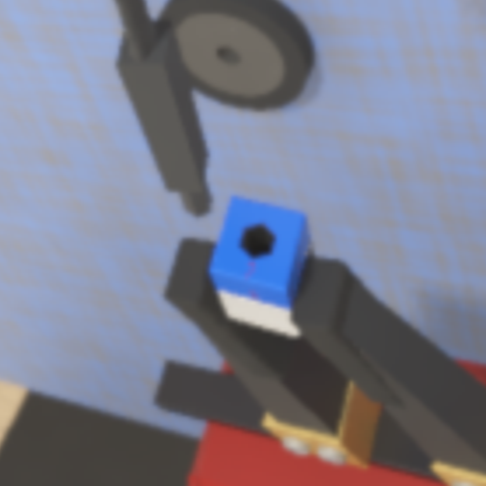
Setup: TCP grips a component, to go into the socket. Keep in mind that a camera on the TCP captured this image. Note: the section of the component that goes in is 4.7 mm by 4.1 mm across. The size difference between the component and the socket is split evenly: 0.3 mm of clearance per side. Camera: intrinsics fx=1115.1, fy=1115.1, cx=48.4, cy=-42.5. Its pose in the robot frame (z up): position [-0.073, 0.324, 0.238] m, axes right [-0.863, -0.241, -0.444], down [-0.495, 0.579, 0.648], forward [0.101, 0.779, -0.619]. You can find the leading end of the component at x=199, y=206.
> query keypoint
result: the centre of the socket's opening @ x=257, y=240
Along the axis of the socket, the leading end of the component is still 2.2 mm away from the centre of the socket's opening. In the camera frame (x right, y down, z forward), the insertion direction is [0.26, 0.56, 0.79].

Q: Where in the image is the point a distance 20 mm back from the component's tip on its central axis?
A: x=172, y=125

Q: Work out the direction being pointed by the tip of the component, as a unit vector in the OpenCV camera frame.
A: [0.28, 0.72, 0.63]

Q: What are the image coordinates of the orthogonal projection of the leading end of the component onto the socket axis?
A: x=255, y=235

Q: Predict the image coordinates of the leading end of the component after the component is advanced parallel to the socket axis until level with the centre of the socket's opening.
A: x=201, y=211

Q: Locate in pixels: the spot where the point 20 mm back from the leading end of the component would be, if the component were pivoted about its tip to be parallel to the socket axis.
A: x=177, y=151

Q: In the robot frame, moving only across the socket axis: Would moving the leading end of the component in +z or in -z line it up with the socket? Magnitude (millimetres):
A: 2 mm +z

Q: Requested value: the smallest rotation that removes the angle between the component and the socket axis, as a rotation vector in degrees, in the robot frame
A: [-9, -6, -6]

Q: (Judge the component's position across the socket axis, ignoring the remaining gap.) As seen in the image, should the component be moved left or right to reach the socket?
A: Right

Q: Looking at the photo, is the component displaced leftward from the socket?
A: Yes

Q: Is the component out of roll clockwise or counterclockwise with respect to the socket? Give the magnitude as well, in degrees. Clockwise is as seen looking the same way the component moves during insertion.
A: Can't tell exactly from this view: somewhere between 1 deg counterclockwise and 28 deg counterclockwise. I'd look again from closer, or from another side.

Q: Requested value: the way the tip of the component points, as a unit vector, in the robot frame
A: [-0.54, 0.84, -0.05]

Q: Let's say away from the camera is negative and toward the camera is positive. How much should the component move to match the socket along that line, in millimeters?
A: +7 mm

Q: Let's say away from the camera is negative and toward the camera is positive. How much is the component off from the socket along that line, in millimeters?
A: -7 mm

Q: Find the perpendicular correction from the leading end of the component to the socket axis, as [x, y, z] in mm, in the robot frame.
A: [-8.9, -3.9, 1.7]

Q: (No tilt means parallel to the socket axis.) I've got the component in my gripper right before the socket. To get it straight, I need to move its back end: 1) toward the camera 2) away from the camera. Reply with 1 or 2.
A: 1

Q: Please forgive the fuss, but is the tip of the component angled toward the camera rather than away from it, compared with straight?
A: Yes

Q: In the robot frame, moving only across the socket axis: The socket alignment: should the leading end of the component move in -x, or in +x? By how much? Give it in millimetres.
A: 9 mm -x
